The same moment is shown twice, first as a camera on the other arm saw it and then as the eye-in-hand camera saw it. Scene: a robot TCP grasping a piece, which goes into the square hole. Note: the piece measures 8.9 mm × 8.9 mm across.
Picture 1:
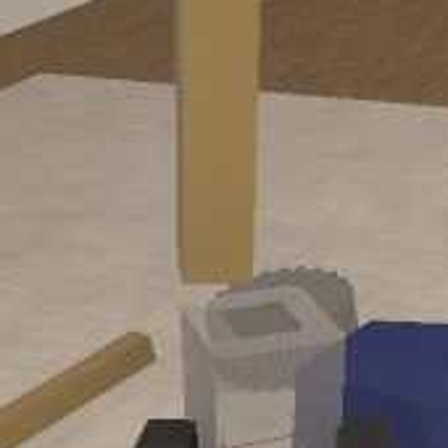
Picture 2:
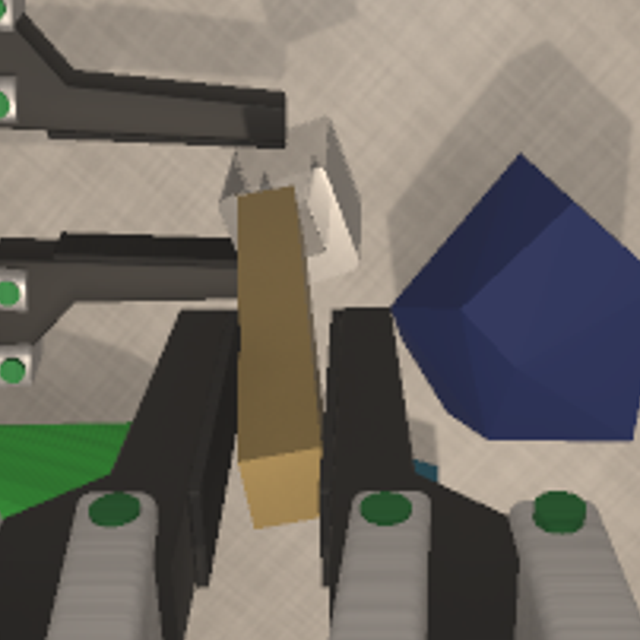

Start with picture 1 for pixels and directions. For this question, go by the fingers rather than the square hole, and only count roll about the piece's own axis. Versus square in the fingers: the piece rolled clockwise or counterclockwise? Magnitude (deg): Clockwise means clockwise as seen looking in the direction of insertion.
counterclockwise, 8°
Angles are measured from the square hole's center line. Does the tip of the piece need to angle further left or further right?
Further right
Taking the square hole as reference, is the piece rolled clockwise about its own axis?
yes
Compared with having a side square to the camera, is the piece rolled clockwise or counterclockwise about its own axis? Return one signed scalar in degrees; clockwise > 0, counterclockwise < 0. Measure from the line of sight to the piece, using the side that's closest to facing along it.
-7
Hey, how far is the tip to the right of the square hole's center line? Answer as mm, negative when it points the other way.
-6.1
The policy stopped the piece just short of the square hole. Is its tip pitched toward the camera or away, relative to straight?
Its tip is pitched toward the camera.
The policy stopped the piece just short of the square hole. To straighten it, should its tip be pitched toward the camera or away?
Its tip should be pitched away from the camera.
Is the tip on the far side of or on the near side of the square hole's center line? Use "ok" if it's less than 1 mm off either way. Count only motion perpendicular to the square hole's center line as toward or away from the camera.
near side
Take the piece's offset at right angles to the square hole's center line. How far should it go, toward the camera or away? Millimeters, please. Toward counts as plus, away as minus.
-2.1 mm
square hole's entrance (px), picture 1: [260, 319]
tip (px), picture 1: [214, 273]
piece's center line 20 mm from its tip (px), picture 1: [215, 115]
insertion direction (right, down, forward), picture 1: [-0.03, 0.83, 0.56]
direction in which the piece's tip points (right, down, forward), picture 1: [-0.05, 0.88, 0.48]
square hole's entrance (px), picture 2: [289, 235]
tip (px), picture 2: [270, 216]
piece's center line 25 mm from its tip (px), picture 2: [275, 287]
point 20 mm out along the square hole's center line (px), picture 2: [281, 285]
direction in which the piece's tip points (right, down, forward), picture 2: [-0.09, -0.52, 0.85]
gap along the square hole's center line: 7.8 mm
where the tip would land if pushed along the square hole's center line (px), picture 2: [274, 199]
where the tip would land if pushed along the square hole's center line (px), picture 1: [215, 326]
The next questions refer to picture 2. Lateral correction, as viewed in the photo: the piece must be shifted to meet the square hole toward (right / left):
Right
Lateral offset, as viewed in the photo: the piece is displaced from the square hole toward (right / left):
Left
